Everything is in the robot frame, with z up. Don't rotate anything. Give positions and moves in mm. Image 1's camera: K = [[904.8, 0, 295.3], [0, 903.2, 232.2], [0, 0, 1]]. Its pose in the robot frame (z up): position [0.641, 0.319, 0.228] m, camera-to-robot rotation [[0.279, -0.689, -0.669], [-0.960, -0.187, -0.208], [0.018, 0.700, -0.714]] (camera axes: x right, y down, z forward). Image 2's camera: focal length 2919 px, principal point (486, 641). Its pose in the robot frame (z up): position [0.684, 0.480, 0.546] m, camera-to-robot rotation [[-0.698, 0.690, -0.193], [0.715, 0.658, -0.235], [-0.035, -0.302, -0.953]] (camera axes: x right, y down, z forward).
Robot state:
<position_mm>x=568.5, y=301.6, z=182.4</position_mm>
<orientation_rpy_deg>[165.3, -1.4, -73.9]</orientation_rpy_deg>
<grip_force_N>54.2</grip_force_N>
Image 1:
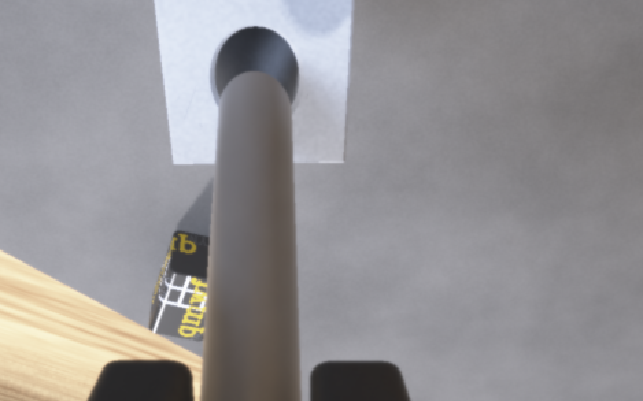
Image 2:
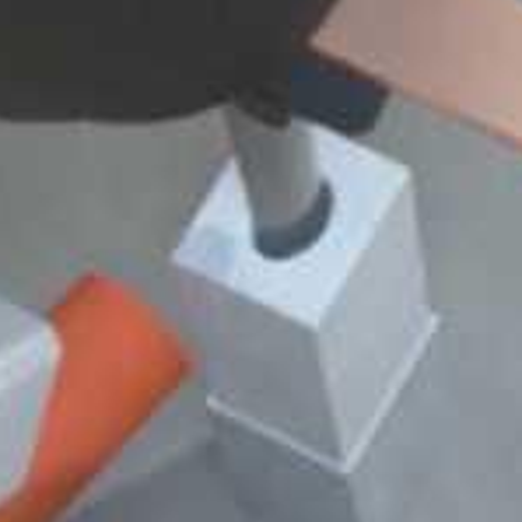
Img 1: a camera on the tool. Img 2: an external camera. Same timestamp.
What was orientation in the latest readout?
[165.3, -1.4, -73.9]
